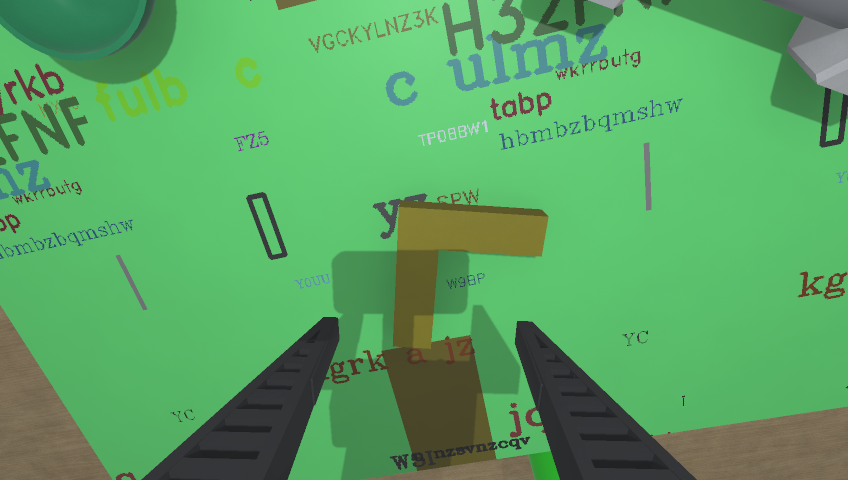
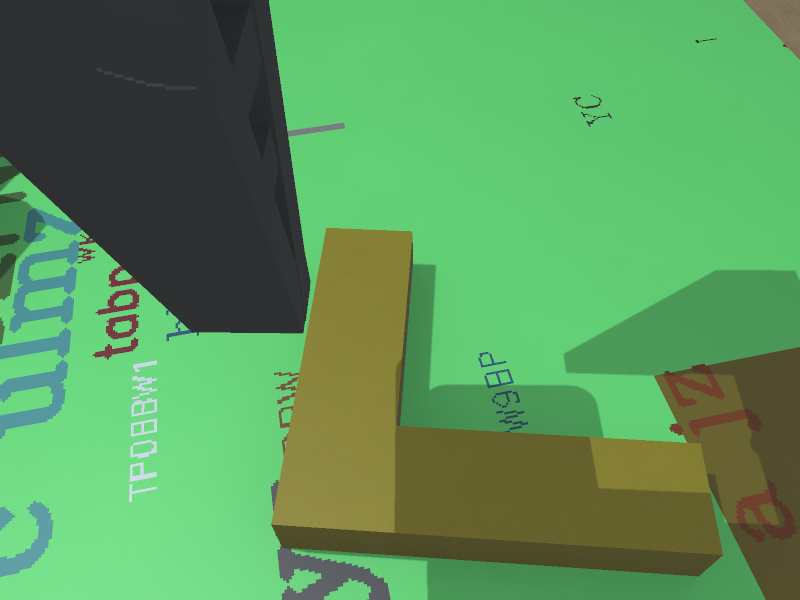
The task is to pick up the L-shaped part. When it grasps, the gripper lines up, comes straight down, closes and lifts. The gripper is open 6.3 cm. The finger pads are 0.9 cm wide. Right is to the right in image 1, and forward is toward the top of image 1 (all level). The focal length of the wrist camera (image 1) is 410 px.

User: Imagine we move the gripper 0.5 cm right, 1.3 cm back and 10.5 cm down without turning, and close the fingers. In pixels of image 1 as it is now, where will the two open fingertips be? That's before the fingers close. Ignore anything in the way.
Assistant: (385, 252) and (489, 254)

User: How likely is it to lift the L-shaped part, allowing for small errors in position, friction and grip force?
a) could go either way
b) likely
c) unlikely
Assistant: c

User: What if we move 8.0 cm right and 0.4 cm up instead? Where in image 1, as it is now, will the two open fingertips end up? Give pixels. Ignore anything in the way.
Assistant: (566, 336) and (750, 340)

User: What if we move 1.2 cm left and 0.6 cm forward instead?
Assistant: (303, 312) and (482, 316)

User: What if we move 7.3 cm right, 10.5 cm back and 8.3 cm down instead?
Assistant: (494, 402) and (594, 405)

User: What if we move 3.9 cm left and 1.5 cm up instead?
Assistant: (208, 352) and (402, 357)

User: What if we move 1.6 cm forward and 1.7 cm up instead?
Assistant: (323, 314) and (530, 318)

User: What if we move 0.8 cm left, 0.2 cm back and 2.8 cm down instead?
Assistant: (333, 295) and (482, 298)

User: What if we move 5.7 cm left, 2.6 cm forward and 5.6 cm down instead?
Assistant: (239, 213) and (373, 216)

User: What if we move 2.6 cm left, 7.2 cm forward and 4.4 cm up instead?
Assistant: (138, 135) and (455, 139)
